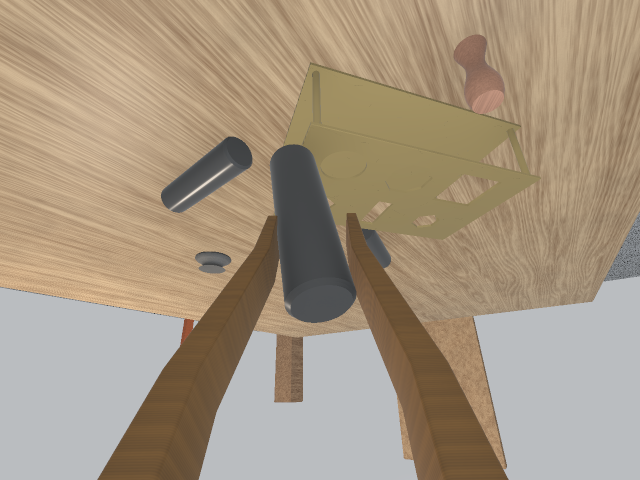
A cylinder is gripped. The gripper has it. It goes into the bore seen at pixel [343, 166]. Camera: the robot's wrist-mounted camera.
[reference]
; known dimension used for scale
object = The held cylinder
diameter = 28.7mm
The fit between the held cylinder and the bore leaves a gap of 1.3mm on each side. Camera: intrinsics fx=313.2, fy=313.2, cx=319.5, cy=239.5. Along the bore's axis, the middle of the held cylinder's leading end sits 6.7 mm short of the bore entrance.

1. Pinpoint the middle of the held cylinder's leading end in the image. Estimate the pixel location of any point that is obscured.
(292, 163)

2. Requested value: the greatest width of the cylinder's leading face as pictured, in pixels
39 px

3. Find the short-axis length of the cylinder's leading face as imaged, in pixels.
35 px

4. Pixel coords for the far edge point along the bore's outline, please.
(342, 180)

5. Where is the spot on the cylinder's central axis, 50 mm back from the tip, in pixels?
(302, 213)

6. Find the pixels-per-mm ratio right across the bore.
1.5

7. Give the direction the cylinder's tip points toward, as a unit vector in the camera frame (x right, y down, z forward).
[-0.17, -0.68, 0.71]

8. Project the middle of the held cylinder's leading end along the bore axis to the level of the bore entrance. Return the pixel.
(292, 155)

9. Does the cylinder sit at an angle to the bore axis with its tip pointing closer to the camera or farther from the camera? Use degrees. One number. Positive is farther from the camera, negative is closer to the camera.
+21

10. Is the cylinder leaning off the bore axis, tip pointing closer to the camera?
No

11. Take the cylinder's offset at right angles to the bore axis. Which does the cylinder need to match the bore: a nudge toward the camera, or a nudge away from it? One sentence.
It needs a nudge away from the camera.

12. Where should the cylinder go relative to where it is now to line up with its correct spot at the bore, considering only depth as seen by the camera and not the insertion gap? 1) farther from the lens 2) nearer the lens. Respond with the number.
1

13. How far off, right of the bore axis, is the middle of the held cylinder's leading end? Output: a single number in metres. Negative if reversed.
-0.0334

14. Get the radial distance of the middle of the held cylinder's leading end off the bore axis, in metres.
0.0357 m
